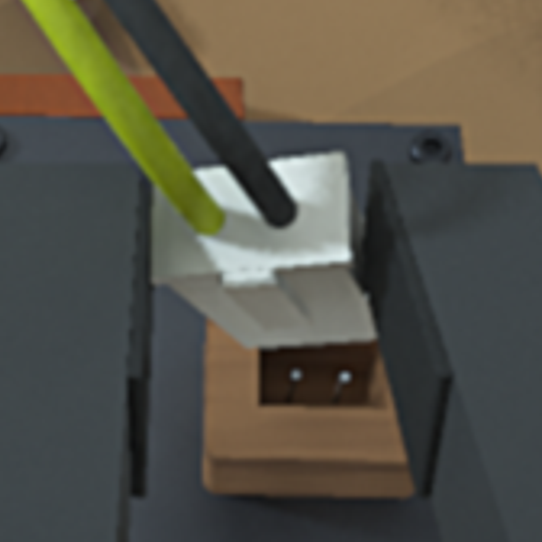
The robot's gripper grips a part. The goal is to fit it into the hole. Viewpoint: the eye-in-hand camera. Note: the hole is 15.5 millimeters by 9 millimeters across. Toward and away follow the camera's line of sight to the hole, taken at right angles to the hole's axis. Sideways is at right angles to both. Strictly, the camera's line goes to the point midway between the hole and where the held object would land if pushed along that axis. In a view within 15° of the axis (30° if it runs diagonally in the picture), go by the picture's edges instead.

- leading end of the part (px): [314, 304]
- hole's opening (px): [321, 371]
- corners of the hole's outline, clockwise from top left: [257, 335], [382, 338], [388, 409], [258, 406]
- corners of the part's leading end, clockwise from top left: [245, 271], [383, 259], [389, 338], [247, 348]
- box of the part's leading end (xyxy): [245, 259, 389, 348]
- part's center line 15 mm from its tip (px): [283, 265]
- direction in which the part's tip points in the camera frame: [0.31, 0.36, 0.88]
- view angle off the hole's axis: 21°
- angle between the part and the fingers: 55°
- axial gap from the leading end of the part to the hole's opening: 19.2 mm
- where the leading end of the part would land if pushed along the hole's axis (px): [297, 366]
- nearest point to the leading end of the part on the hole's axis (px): [343, 309]
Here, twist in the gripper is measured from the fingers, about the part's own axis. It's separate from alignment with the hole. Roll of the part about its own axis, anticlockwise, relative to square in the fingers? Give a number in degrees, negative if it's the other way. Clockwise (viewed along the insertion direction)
0
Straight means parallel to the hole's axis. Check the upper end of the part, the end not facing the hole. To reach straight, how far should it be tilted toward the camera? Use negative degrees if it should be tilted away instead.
-14°
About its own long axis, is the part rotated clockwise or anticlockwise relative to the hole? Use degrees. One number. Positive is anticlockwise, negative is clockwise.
0
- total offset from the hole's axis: 3.1 mm
